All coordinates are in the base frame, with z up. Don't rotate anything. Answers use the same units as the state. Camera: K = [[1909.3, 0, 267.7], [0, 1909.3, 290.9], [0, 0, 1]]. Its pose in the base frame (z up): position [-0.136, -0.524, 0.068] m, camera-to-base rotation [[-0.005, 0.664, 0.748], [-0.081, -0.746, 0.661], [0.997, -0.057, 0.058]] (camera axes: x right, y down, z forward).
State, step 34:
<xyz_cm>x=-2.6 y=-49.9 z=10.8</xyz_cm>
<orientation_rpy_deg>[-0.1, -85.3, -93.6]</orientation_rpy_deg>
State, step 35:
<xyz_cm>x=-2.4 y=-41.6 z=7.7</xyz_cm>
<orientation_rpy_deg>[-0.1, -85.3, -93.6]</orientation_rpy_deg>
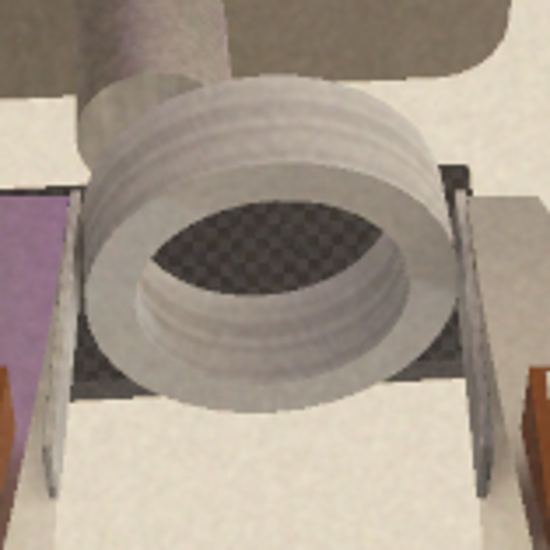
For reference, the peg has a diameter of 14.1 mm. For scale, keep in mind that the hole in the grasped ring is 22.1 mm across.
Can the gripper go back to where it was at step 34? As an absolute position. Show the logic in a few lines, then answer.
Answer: Now at x=-2.4 y=-41.6 z=7.7
Move by x=-0.2 y=-8.3 z=3.1
x: -2.4 - 0.2 = -2.6
y: -41.6 - 8.3 = -49.9
z: 7.7 + 3.1 = 10.8
Answer: x=-2.6 y=-49.9 z=10.8
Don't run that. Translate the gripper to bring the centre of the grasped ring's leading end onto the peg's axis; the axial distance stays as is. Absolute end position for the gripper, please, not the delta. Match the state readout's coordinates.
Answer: x=-2.4 y=-41.6 z=6.9
